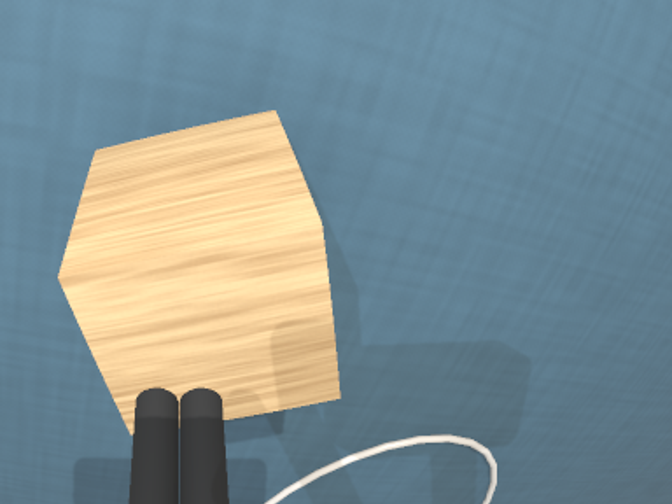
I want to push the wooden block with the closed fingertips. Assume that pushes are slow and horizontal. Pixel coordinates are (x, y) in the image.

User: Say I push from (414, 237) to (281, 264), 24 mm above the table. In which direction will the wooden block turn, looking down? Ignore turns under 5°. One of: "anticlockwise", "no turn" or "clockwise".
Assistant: clockwise
